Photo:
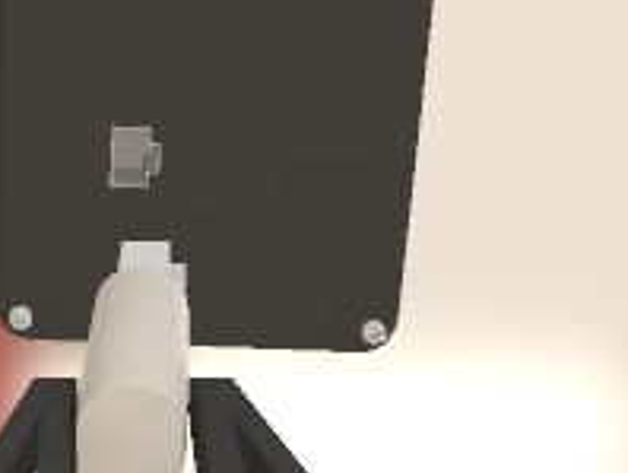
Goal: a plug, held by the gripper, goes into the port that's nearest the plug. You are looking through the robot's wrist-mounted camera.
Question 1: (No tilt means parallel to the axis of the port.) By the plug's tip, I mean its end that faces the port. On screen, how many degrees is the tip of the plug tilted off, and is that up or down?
4°, up
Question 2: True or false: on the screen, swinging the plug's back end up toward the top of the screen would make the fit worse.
False
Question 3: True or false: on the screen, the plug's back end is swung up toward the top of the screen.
False
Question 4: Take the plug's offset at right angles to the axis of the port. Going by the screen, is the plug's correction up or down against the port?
The correction is down on the screen.
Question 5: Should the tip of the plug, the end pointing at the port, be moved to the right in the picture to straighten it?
No
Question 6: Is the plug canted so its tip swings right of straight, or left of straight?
Right
